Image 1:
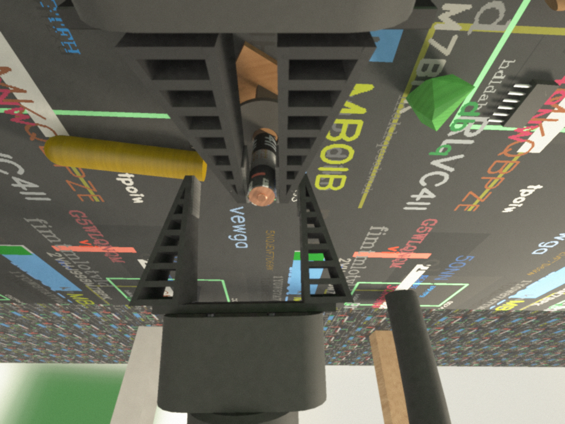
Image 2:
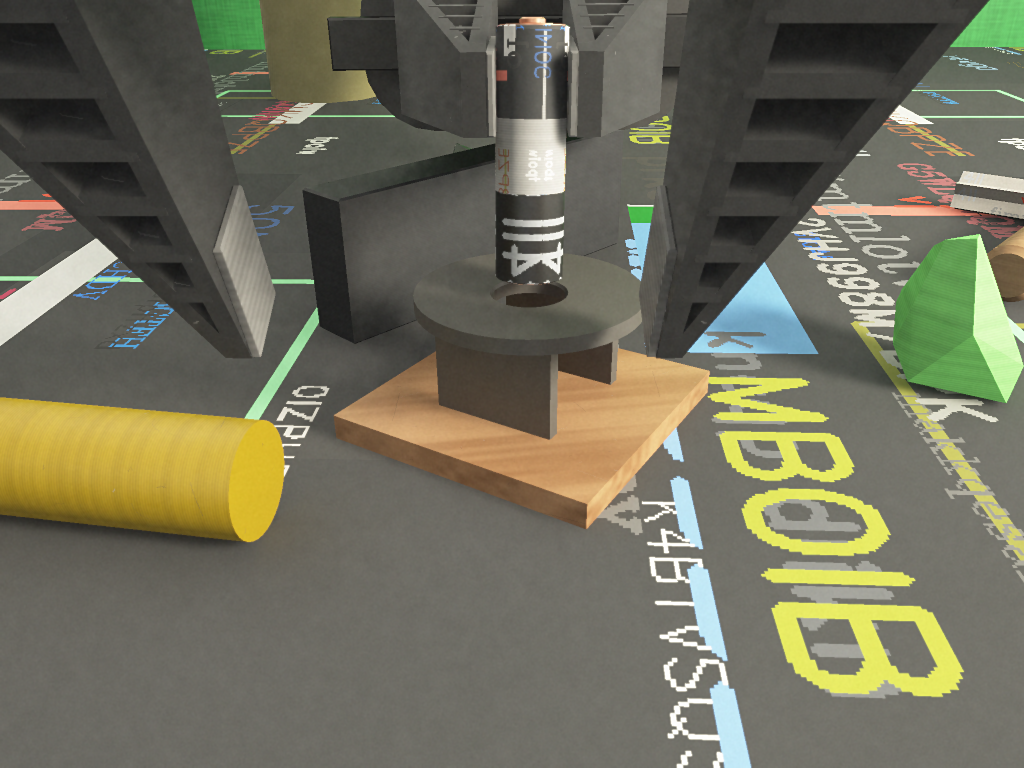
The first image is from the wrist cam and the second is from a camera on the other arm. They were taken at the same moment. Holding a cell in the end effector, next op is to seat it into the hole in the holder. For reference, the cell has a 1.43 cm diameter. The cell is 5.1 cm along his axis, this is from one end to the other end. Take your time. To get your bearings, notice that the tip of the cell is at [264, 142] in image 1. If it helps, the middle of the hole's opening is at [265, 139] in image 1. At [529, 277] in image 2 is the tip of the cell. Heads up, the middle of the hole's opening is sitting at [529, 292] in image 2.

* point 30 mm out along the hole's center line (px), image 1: [263, 173]
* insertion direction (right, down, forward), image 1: [0.00, -0.79, 0.61]
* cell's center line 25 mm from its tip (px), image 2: [530, 157]
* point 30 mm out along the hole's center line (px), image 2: [529, 152]
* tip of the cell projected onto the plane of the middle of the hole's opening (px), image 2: [529, 292]
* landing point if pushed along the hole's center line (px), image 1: [265, 139]
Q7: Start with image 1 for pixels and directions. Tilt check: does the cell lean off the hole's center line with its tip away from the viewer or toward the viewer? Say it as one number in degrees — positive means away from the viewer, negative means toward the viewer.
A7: 8
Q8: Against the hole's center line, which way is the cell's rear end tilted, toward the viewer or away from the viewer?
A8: toward
